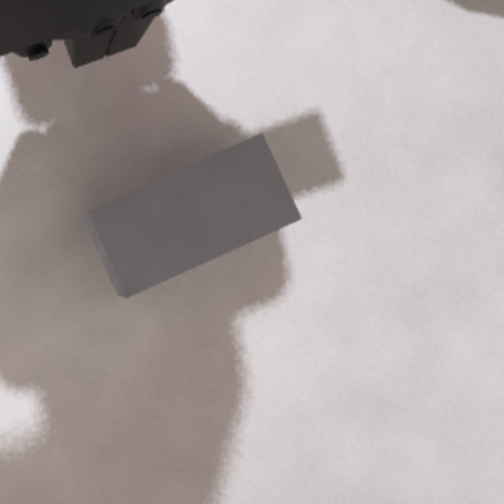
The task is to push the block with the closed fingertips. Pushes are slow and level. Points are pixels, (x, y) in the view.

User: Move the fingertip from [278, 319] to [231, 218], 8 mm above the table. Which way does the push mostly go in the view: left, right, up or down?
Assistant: up

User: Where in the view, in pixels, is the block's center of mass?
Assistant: [186, 217]

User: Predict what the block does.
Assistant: It slides, and turns counterclockwise by about 15° (seen from above).
